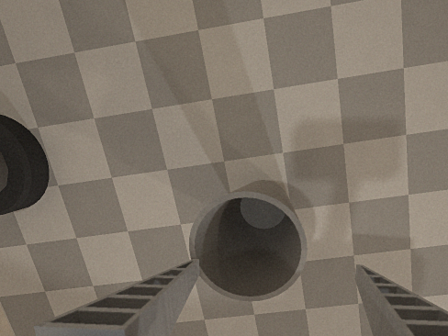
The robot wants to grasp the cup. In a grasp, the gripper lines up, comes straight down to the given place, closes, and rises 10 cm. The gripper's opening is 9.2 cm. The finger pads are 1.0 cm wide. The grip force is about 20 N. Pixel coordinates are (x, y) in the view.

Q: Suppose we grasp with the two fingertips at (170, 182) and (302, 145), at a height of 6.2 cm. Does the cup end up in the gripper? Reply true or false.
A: false
